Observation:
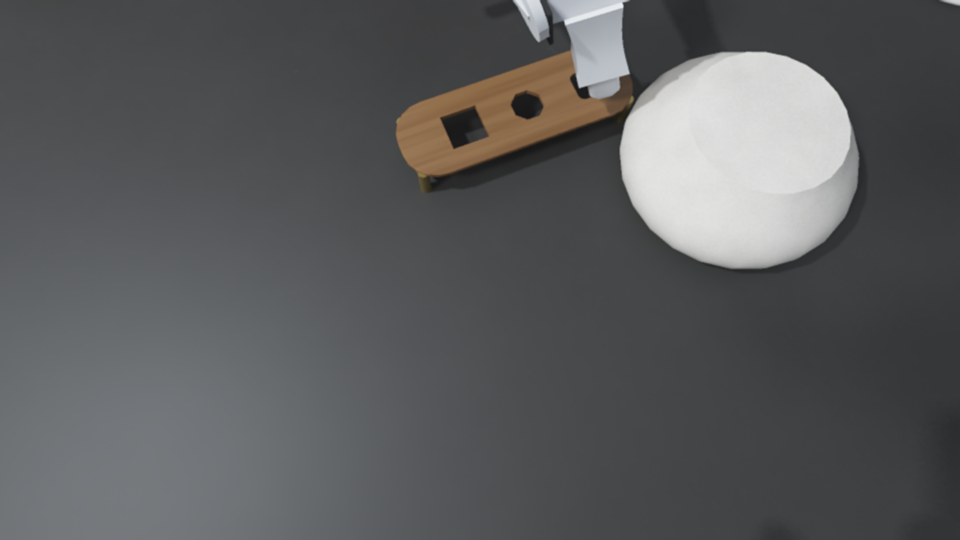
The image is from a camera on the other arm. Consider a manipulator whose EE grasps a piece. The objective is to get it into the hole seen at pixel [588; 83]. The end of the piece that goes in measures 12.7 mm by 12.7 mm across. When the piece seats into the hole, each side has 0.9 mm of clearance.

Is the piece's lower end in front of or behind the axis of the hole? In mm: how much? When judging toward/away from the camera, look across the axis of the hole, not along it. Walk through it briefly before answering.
Tip at (604, 90), hole at (588, 83)
Gap along the axis ≈ 12.1 mm
Pushed straight in, it lands at (598, 106)
Its miss has a component of 19.6 px toward the viewer
Scale that way ≈ 1.89 px/mm
Offset = 19.6 / 1.89 = 10.4 mm
Answer: In front, 10.4 mm
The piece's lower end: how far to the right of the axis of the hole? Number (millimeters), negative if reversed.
7.5
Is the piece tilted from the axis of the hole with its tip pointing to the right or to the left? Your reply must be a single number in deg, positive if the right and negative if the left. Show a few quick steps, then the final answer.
Tip at (604, 90)
30 mm back along its center line: (596, 41)
If it were straight, that would be at (620, 44)
The difference has a component of 23.8 px to the left
At about 2.62 px/mm, that's 23.8 / 2.62 = 9.1 mm
Its tail end leans asin(9.1 / 30) = 18° that way, so its tip points to the right
Answer: 18
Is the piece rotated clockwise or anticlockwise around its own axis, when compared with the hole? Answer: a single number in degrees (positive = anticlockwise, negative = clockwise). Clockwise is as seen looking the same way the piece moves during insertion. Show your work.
Across its tip, its midline runs from (595, 93) to (612, 88)
Matched to the hole, that would run from (596, 94) to (611, 86)
So it's rolled about 15° clockwise
Answer: -15
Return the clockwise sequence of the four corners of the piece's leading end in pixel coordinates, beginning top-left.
(594, 86), (610, 81), (614, 95), (597, 99)
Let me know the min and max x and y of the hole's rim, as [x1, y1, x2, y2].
[567, 65, 609, 101]
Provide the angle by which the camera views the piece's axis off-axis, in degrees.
38°
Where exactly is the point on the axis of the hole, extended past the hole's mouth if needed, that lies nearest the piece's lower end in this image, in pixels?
(593, 66)
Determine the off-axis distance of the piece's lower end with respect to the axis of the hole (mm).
12.8 mm
